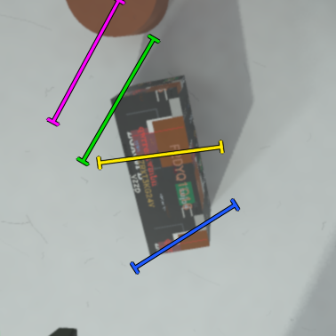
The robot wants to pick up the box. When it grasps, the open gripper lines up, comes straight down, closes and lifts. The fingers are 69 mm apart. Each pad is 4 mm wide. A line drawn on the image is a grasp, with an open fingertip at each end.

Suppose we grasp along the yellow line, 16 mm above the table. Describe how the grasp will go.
It's held firmly, and lifts cleanly.
